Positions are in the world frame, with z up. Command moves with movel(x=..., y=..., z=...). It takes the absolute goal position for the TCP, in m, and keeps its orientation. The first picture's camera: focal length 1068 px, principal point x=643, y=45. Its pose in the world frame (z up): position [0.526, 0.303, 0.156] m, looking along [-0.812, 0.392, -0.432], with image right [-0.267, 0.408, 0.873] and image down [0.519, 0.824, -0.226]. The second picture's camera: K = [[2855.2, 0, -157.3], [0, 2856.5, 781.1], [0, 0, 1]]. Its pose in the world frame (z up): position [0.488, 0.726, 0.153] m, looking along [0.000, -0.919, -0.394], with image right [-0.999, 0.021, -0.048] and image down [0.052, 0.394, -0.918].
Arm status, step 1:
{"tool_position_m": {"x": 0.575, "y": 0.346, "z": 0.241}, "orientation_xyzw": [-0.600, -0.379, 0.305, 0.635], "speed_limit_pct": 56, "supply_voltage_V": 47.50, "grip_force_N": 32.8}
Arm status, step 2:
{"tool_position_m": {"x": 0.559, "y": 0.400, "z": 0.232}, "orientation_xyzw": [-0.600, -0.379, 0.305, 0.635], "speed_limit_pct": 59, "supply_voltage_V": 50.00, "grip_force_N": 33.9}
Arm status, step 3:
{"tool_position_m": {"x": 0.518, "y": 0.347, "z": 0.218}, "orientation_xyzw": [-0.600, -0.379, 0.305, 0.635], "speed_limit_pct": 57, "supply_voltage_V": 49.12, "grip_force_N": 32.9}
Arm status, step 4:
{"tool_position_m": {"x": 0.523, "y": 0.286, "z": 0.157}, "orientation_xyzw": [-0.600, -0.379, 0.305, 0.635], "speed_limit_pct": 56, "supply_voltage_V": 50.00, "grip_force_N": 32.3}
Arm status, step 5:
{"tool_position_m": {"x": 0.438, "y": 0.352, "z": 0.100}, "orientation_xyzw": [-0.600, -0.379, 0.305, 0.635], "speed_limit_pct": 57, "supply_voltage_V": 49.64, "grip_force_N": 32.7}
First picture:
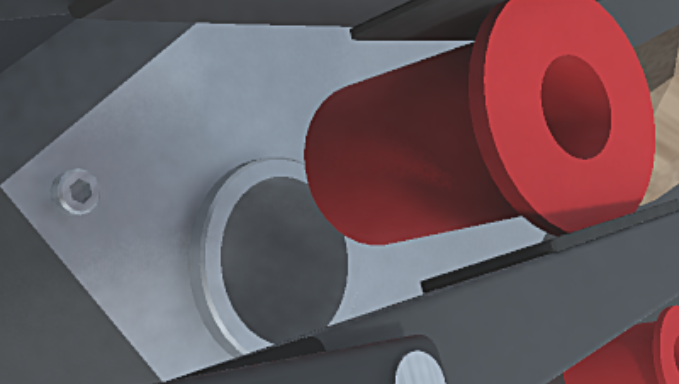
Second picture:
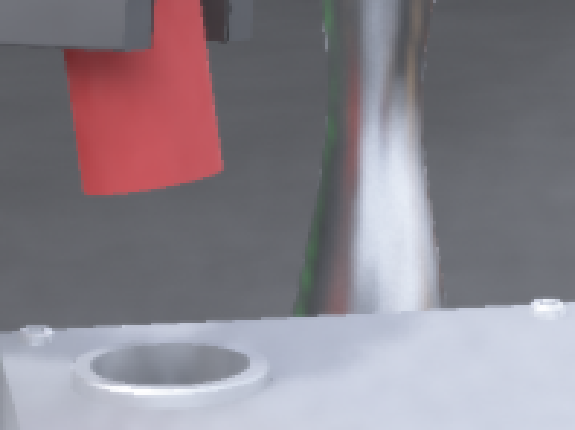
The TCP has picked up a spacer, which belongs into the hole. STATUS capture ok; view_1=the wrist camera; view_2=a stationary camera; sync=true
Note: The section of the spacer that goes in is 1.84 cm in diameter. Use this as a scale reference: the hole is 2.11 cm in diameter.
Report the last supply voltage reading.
49.64 V
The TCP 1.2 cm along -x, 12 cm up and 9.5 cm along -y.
movel(x=0.426, y=0.257, z=0.220)
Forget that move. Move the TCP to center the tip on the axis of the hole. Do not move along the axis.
movel(x=0.437, y=0.363, z=0.100)
